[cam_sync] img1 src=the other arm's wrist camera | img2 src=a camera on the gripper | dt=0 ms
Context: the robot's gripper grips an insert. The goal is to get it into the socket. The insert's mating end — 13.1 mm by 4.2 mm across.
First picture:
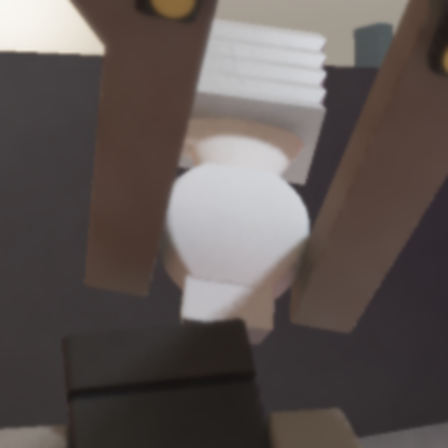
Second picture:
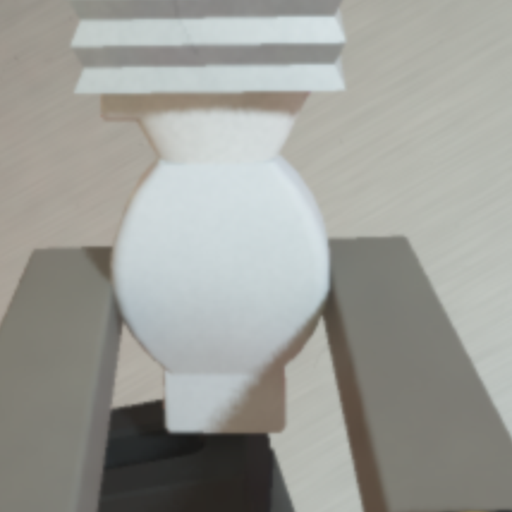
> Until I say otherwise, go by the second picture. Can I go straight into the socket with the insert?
No. Swing the insert's tail end 15.5° left, pivoting on its tip. Twist it 2.5° clockwise, as seen from its tail end. Shift the insert 9.5 mm left and 4.6 mm away from the camera. Then slide it straight in.
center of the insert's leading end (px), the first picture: [224, 331]
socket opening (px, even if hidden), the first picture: [152, 353]
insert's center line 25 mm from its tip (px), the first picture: [235, 204]
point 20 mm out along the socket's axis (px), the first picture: [134, 237]
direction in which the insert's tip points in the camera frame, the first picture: [-0.09, 0.78, -0.62]
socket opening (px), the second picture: [142, 443]
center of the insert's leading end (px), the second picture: [226, 422]
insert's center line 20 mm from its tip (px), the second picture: [220, 256]
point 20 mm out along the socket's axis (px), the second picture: [84, 297]
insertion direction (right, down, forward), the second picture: [0.28, 0.88, 0.38]
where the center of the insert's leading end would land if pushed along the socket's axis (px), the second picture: [230, 433]
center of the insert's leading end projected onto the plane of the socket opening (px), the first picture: [226, 341]
